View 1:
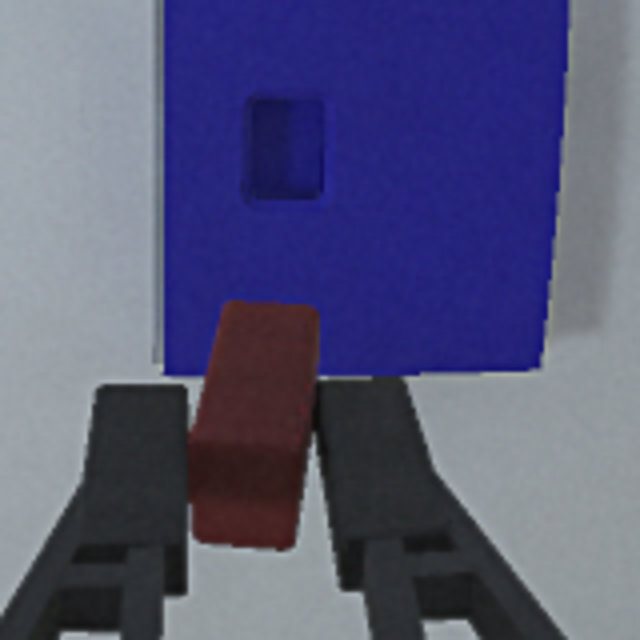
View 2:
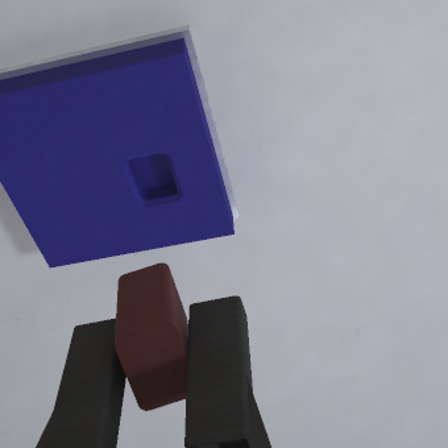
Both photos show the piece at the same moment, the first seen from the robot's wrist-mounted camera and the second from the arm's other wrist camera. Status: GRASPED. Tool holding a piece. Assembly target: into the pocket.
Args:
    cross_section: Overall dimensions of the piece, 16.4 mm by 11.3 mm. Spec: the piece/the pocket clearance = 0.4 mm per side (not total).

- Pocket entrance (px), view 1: (288, 152)
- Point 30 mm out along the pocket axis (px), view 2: (147, 250)
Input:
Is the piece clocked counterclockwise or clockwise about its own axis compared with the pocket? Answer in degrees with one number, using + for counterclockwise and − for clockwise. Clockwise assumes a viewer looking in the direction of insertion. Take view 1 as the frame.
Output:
2
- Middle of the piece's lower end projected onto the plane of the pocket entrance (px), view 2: (163, 149)
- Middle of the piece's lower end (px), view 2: (153, 300)
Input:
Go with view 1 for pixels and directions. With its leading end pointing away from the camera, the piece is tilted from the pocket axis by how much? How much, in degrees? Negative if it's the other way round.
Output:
-15
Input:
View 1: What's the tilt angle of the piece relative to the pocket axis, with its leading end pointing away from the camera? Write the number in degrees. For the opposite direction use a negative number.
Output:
-15
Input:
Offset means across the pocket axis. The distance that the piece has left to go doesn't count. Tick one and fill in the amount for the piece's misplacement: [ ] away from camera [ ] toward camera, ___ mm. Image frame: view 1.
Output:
Away from camera, 9 mm
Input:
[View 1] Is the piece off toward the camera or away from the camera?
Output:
away from the camera
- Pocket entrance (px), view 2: (153, 180)
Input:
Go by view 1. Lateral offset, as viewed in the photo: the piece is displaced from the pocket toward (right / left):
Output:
Left
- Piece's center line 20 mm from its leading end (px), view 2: (156, 358)
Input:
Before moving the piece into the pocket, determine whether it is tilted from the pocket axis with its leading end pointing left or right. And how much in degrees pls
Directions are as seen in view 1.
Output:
Right, 14°
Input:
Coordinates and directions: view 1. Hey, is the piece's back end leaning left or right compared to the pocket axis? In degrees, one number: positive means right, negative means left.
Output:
-14
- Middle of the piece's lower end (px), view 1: (271, 356)
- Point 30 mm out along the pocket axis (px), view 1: (306, 205)
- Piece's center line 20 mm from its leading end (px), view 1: (246, 479)
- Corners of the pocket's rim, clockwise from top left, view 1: (252, 100), (327, 99), (324, 203), (250, 203)
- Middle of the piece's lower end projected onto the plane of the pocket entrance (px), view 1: (248, 216)
